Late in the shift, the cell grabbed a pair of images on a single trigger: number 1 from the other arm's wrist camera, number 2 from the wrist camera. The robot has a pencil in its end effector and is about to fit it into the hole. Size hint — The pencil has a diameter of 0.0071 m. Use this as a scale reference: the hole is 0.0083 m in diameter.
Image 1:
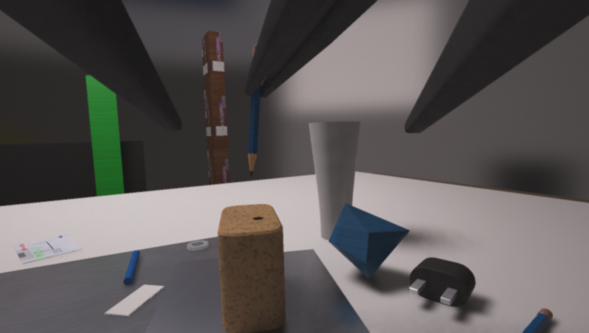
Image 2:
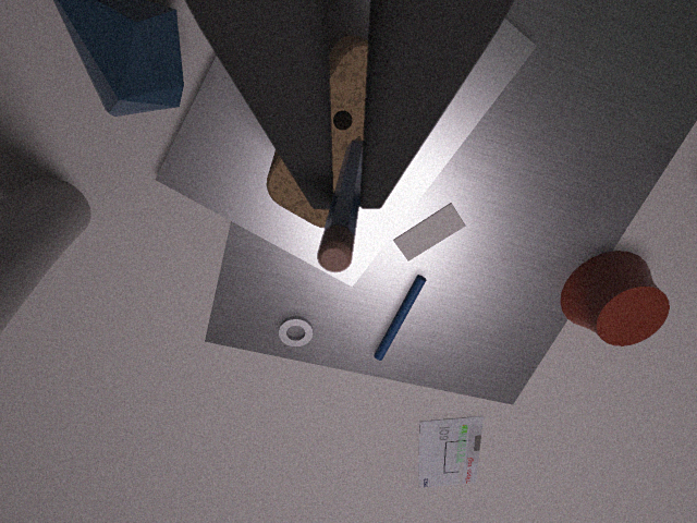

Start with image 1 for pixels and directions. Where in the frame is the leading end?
(251, 176)
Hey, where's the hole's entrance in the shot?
(258, 218)
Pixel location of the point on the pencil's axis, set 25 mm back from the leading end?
(253, 140)
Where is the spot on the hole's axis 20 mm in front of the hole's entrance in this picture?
(257, 190)
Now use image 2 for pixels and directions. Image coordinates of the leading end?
(359, 137)
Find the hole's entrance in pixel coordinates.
(342, 120)
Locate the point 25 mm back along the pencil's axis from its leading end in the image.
(355, 157)
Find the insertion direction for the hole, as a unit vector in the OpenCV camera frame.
[-0.06, -0.47, 0.88]
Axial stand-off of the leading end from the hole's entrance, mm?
31 mm
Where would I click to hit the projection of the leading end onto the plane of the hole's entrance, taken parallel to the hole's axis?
(353, 120)
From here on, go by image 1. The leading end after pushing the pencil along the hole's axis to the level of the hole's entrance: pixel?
(253, 219)
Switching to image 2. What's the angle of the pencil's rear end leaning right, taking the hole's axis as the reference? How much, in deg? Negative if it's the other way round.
-8
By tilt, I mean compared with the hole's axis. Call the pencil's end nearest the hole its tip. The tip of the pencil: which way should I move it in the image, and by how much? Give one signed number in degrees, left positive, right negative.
8°
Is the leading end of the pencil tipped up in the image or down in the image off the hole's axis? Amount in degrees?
1 degree up
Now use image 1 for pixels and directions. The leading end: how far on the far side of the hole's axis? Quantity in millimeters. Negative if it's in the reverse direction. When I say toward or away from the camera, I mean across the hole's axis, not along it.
-3
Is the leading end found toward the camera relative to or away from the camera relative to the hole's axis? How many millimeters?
3 mm toward
